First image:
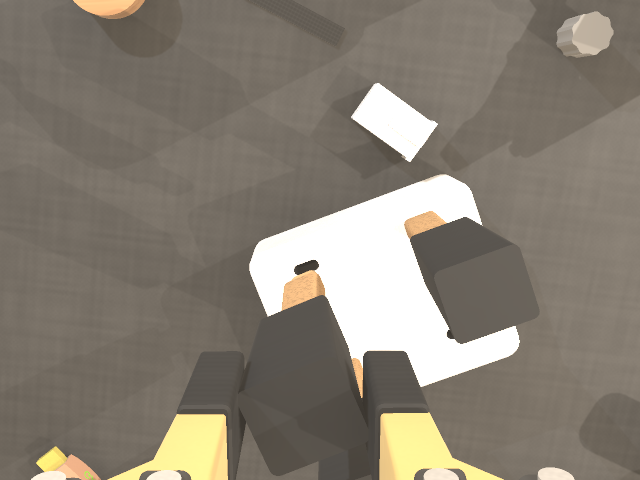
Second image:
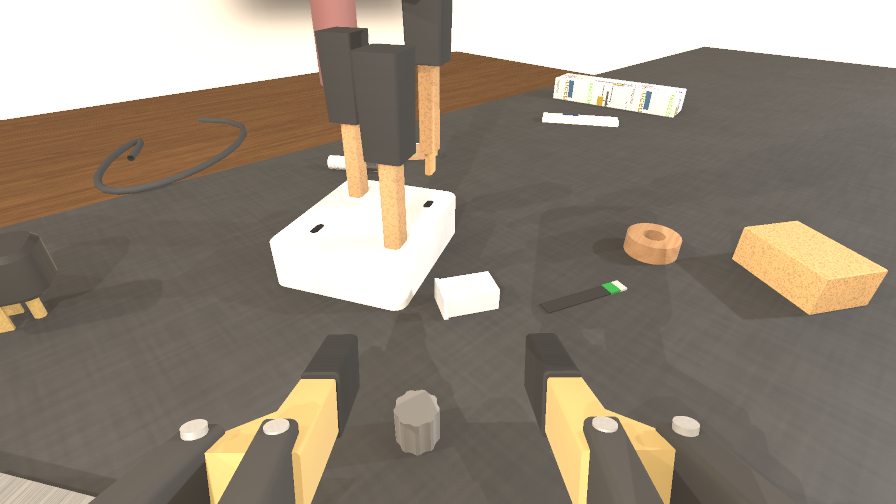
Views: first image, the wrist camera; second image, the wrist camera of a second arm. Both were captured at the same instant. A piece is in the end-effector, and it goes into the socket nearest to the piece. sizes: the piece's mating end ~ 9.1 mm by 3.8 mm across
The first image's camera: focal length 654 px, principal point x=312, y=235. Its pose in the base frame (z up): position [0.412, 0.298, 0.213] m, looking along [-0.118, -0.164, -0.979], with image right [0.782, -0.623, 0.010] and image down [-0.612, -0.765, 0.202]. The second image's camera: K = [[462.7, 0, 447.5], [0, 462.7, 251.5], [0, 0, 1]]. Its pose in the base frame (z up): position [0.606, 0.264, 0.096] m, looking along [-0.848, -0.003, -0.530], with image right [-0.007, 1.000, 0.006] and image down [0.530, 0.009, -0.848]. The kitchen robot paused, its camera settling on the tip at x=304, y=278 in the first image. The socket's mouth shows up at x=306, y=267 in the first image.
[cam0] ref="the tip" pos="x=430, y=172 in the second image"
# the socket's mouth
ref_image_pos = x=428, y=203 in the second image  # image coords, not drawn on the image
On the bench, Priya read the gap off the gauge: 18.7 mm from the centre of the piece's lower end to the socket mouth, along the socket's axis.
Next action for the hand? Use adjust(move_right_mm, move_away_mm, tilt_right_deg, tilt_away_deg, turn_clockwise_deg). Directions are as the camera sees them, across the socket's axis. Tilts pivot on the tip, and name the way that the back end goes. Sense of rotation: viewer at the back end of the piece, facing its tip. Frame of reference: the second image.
adjust(-1.3, 0.2, 0, 0, 2)
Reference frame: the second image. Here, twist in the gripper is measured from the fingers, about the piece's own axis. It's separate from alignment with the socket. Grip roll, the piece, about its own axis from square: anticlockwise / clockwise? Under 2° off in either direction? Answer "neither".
Anticlockwise
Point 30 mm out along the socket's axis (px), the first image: x=306, y=291
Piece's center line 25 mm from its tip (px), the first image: x=304, y=300
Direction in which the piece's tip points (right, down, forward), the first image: [-0.01, -0.20, 0.98]
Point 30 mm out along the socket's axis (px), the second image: x=427, y=151
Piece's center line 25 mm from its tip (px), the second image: x=429, y=125
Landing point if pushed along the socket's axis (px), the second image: x=430, y=204
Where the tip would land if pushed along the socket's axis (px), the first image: x=304, y=264
